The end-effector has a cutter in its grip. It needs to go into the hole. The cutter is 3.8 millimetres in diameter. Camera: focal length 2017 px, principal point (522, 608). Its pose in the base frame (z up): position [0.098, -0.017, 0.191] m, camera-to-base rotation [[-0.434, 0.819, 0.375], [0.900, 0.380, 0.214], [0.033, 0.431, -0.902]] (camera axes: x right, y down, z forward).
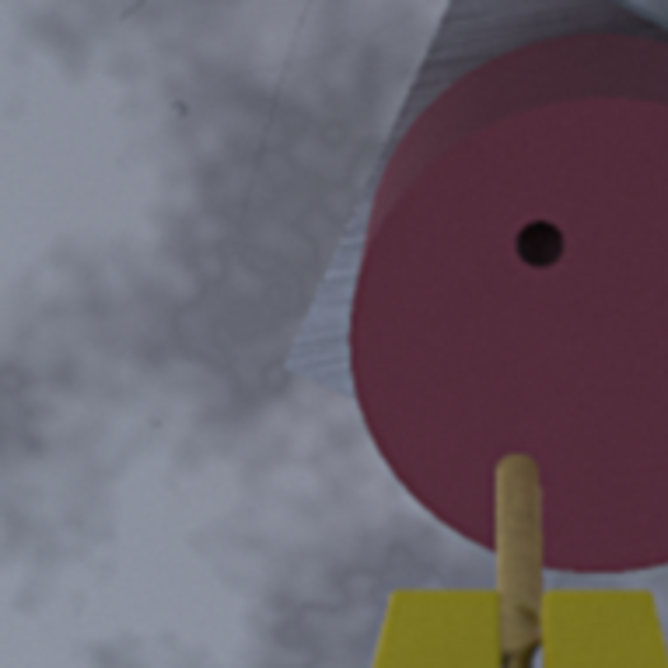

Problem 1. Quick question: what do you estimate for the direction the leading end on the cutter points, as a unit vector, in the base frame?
[-0.07, -0.01, -1.00]
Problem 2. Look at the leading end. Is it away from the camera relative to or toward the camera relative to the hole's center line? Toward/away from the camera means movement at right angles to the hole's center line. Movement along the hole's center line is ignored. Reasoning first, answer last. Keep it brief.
Leading end at (517, 471), hole at (540, 244)
Gap along the axis ≈ 35.8 mm
Pushed straight in, it lands at (518, 326)
Its miss has a component of 81.7 px away from the camera
Scale that way ≈ 8.99 px/mm
Offset = 81.7 / 8.99 = 9.1 mm
=> away
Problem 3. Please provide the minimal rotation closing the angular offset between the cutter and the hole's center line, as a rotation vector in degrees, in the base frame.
[1, 0, 0]
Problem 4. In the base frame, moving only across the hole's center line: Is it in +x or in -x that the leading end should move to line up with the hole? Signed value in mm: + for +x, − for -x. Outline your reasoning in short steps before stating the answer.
Move right ≈ 2.4 mm, along [-0.44, 0.90, 0.03]
Move away from the camera ≈ -9.1 mm, along [0.89, 0.44, -0.07]
x: 2.4 × -0.44 + -9.1 × 0.89 = -9.2 mm
=> -9.2
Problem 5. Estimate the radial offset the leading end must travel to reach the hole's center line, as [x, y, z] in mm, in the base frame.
[-9.2, -1.9, 0.7]
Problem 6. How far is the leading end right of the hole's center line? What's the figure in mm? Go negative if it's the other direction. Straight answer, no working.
-2.4
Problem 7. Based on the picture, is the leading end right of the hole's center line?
no
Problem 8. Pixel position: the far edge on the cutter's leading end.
(517, 490)
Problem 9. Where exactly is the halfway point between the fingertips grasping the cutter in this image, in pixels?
(522, 649)
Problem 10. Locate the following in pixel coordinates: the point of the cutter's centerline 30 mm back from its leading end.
(520, 638)
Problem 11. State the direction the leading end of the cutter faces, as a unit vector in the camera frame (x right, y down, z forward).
[-0.01, -0.49, 0.87]
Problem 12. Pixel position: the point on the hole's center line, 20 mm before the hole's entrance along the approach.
(541, 314)
